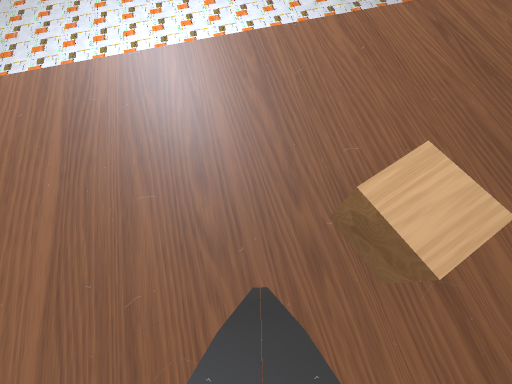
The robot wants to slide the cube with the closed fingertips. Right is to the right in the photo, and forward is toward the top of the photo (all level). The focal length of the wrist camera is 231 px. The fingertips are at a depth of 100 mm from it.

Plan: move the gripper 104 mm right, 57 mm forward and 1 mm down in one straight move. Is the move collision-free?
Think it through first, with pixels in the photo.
Path of the gripper's tip: [260, 290] to [456, 172]
Height above the table: 45 mm to 44 mm
After 62 mm, a finger hits the cube at [389, 222].
Answer: No
